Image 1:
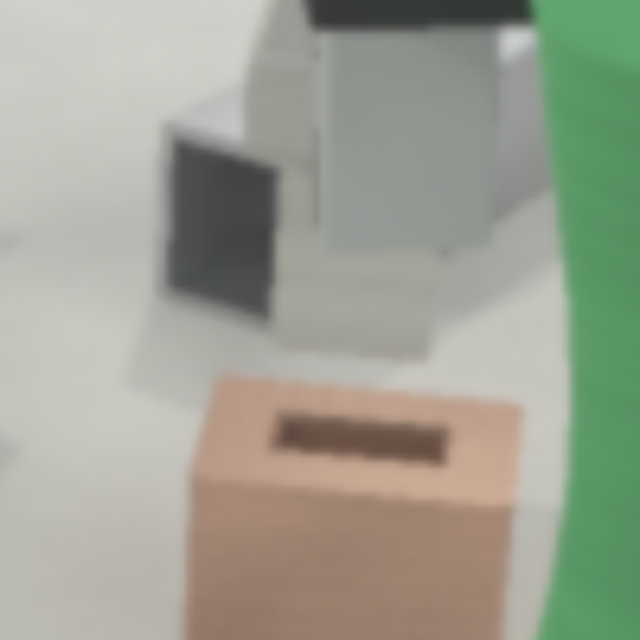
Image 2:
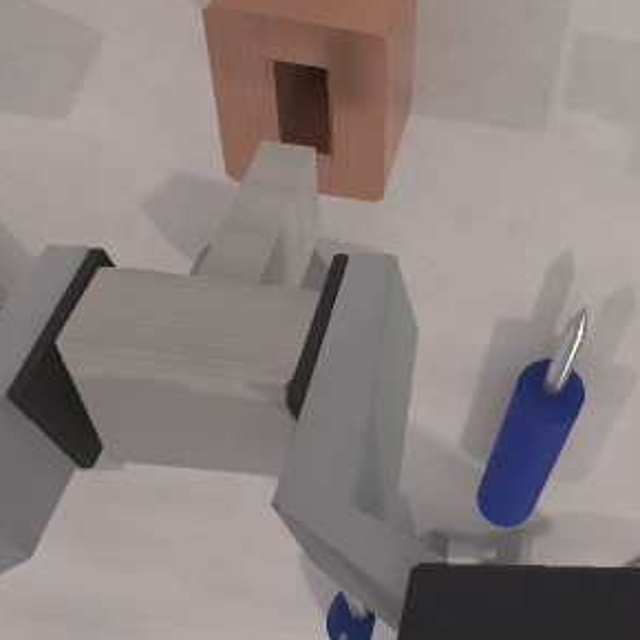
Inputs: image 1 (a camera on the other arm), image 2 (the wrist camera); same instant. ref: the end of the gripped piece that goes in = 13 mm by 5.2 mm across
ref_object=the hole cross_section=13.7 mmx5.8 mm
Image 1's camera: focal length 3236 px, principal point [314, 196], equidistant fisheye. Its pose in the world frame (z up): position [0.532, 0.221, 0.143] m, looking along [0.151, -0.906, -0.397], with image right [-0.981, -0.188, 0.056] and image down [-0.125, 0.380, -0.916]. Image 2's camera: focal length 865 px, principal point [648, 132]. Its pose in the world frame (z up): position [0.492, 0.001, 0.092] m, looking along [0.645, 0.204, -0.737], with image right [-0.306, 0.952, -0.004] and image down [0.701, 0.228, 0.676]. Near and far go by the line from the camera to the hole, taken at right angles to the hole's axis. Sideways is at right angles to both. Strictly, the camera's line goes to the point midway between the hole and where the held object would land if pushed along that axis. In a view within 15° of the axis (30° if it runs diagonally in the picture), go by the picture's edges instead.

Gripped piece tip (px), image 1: [351, 345]
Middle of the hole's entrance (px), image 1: [360, 438]
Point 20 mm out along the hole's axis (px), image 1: [376, 220]
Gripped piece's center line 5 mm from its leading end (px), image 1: [355, 290]
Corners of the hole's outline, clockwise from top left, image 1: [283, 415], [444, 430], [439, 462], [276, 446]
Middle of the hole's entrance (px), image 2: [301, 113]
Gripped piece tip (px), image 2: [294, 183]
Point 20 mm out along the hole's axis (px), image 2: [240, 248]
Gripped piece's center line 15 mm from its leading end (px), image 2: [247, 296]
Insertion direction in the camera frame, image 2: [0.00, -0.68, 0.74]
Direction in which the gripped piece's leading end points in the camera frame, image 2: [0.00, -0.68, 0.74]
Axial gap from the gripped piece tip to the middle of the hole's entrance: 9.6 mm
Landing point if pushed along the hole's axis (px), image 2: [320, 123]
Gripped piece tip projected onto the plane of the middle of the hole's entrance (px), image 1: [344, 448]
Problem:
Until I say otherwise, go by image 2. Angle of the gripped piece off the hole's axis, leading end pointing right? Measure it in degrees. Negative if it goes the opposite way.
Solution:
0
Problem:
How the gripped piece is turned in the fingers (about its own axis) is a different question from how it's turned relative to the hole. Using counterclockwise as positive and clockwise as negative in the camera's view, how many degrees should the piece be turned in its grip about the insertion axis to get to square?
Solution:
+10°
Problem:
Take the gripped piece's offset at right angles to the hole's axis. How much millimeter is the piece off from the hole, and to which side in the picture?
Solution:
2.3 mm to the right
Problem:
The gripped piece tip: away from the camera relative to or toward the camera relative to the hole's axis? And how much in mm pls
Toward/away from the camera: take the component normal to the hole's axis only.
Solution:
Away, 0.5 mm
